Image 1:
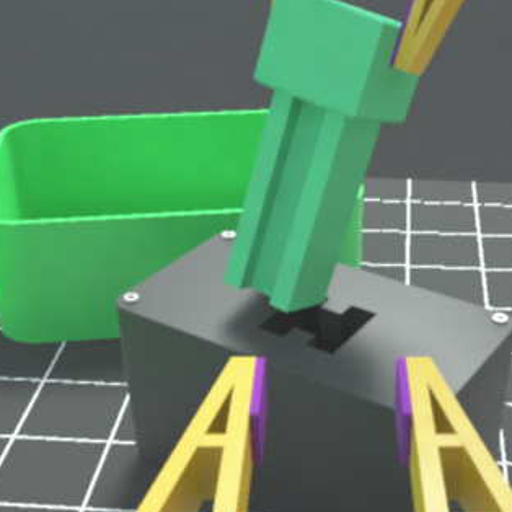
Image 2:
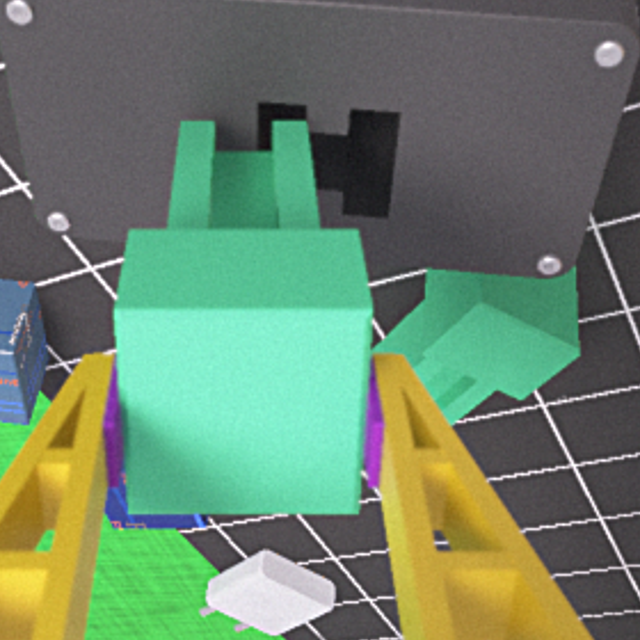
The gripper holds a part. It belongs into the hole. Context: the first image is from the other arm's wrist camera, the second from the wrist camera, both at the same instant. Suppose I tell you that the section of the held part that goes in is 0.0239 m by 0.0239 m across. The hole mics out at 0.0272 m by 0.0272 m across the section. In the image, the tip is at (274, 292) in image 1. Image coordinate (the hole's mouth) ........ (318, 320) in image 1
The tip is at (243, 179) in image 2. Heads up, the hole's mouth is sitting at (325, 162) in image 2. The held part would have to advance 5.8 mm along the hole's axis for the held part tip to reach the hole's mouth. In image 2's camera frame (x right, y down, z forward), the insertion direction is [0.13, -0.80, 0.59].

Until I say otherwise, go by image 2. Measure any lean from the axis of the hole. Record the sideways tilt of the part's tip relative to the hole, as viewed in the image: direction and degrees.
Left, 5°

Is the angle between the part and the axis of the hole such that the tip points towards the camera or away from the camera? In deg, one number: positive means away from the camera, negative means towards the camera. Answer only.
21

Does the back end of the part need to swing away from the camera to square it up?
Yes

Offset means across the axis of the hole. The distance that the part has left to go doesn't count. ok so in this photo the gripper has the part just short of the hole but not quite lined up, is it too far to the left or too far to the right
too far to the left

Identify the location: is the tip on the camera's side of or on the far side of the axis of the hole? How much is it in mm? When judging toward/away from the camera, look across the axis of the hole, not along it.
Far side, 2.7 mm

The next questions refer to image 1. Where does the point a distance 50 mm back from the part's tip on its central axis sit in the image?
(321, 134)

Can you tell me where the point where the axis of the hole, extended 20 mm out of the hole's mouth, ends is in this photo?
(318, 263)

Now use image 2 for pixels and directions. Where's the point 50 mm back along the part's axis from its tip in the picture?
(243, 299)

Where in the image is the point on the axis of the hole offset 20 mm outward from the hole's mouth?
(315, 234)

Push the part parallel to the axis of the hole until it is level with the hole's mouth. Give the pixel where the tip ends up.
(247, 160)

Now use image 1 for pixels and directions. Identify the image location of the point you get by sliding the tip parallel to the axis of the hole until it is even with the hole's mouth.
(274, 308)

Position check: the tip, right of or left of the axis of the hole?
Left
